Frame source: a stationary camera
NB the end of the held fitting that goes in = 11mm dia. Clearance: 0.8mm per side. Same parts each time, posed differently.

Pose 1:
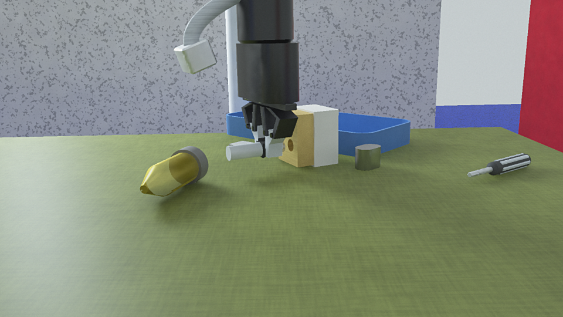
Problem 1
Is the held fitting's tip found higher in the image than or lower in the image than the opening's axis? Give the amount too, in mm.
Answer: 0.0 mm
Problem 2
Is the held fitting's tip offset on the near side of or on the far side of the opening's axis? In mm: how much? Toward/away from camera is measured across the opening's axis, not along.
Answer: 0.0 mm
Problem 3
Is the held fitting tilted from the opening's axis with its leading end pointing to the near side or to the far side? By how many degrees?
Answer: 0°
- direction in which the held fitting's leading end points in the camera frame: [0.90, -0.12, 0.42]
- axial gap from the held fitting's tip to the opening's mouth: 8.5 mm

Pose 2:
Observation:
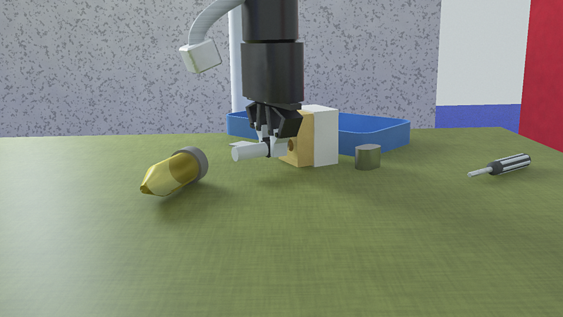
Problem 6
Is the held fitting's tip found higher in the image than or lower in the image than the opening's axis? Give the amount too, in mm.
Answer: higher, 0.3 mm
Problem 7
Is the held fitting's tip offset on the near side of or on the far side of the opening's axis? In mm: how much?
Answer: far side, 0.1 mm
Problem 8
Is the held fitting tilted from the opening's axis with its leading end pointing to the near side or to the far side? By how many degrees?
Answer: far side, 5°
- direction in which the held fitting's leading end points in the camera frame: [0.85, -0.15, 0.50]
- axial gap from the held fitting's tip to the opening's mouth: 4.4 mm

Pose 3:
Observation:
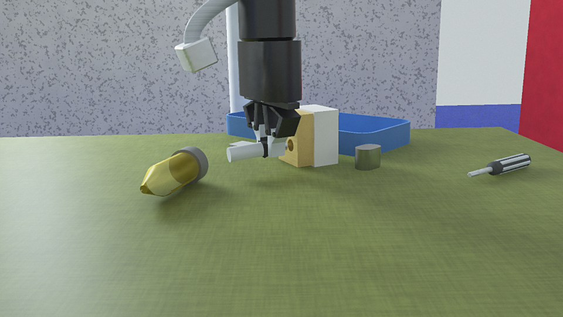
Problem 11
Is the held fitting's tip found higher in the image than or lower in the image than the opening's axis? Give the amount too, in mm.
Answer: higher, 1.0 mm
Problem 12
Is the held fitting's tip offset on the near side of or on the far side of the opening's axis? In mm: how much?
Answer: near side, 8.4 mm
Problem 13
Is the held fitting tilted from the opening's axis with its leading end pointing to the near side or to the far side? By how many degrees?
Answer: near side, 5°
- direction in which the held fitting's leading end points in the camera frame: [0.93, -0.17, 0.34]
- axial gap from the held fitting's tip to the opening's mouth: 9.7 mm

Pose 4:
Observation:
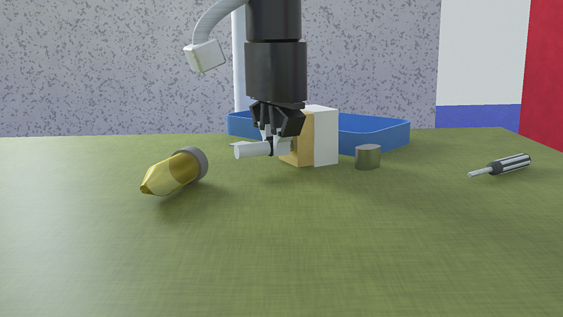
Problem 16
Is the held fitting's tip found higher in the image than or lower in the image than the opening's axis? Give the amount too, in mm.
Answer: higher, 0.4 mm
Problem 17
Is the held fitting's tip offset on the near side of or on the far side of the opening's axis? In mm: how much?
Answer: near side, 0.3 mm
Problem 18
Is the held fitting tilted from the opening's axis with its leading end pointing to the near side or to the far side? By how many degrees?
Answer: 0°
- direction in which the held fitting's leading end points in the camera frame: [0.90, -0.12, 0.42]
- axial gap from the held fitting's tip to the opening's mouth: 0.2 mm

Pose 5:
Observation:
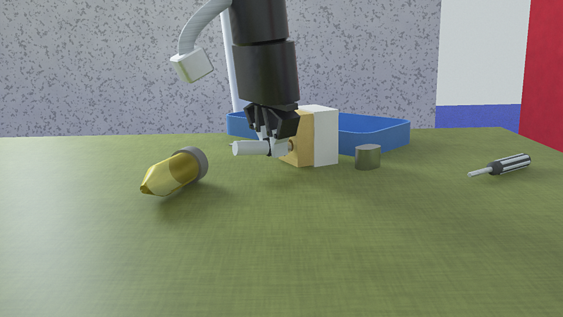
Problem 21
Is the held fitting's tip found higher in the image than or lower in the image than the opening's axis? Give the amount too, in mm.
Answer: lower, 1.8 mm
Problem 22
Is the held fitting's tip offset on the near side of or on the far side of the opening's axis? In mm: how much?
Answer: near side, 3.1 mm
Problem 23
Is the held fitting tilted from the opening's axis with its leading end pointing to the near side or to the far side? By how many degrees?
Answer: far side, 1°
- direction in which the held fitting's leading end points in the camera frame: [0.90, -0.02, 0.44]
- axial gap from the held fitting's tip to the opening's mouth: 3.2 mm

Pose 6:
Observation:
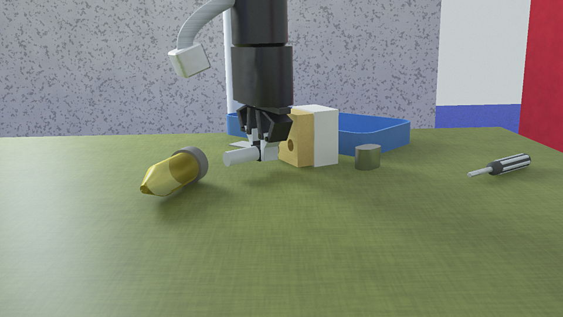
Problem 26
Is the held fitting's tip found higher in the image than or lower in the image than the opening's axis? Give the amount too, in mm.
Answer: lower, 1.5 mm
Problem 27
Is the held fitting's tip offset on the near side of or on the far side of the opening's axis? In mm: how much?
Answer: far side, 4.4 mm
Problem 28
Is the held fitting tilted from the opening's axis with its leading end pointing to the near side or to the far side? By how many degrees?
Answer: far side, 9°
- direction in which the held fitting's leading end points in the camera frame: [0.81, -0.18, 0.56]
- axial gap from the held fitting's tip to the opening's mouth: 13.8 mm

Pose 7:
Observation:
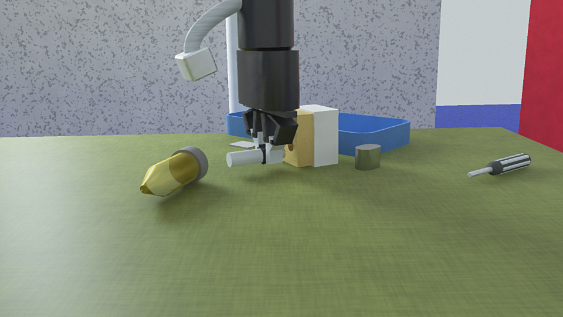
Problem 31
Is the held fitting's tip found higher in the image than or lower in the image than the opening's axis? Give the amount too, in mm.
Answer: lower, 6.2 mm
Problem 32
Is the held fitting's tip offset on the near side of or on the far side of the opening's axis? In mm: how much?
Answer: far side, 1.8 mm
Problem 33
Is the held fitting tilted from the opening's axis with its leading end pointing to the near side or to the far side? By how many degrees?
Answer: 0°
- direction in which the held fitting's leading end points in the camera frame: [0.90, -0.12, 0.42]
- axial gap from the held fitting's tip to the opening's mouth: 8.2 mm

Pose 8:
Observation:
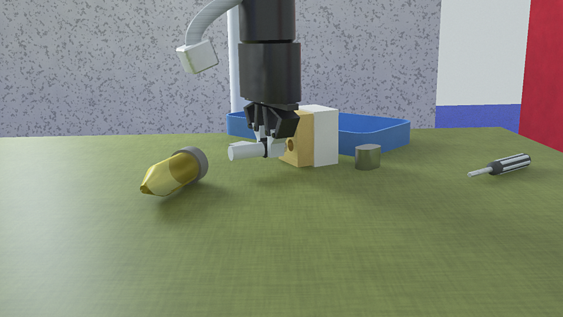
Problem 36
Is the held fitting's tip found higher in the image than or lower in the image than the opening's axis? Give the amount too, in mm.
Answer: lower, 0.2 mm
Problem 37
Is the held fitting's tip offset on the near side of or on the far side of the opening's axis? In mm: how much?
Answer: near side, 0.5 mm
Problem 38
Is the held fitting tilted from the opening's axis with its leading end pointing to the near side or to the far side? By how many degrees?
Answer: 0°
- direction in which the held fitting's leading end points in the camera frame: [0.90, -0.12, 0.43]
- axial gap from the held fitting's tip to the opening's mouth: 6.7 mm
